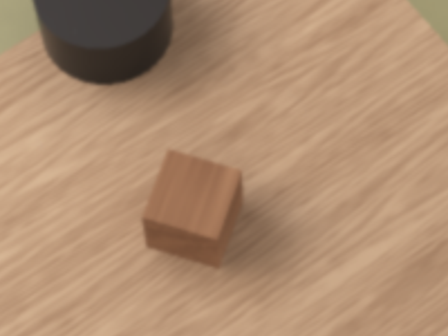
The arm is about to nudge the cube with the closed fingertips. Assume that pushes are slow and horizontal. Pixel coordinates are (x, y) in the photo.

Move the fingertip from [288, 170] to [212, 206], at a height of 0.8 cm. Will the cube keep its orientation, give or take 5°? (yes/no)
yes
